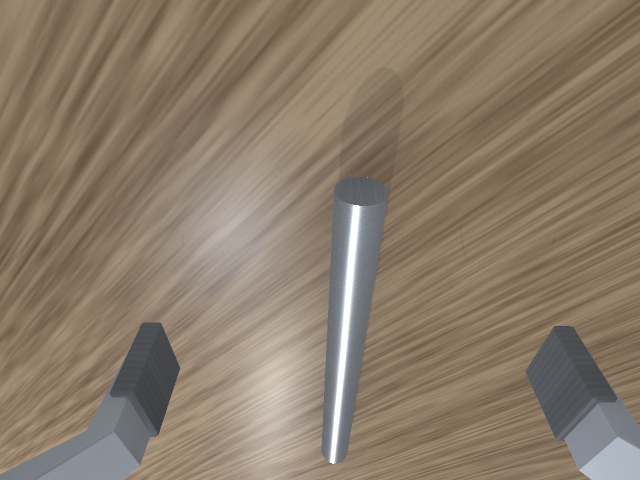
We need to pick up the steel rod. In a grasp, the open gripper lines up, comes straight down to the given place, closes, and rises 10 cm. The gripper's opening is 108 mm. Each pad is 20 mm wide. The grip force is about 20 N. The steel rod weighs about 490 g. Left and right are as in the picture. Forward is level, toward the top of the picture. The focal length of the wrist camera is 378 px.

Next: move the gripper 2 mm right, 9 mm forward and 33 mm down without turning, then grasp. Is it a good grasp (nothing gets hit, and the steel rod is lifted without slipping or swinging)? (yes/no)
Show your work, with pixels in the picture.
Open fingertips: (200, 248) and (511, 251)
Their height above the table: 25 mm
Way in: clear.
Between the pads: nothing. They close 6 mm short of it.
Answer: no
